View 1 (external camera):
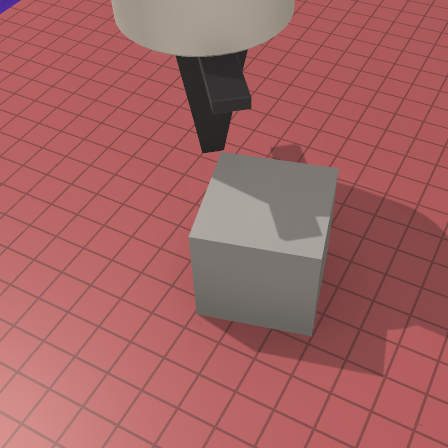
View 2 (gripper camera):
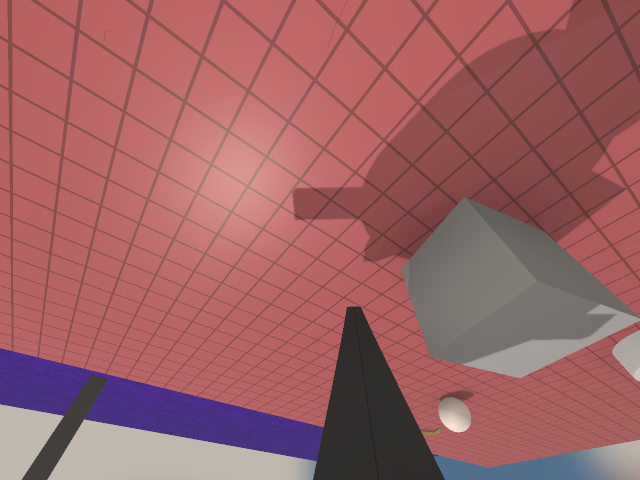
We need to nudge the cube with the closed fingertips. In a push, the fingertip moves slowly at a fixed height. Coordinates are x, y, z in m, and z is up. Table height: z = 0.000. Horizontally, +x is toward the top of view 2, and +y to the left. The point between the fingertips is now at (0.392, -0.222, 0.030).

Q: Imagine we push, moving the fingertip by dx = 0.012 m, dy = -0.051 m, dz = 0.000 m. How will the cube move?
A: It slides, and turns counterclockwise by about 10° (seen from above).

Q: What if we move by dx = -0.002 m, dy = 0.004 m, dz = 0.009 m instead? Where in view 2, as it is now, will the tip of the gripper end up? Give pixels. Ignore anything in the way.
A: (346, 329)
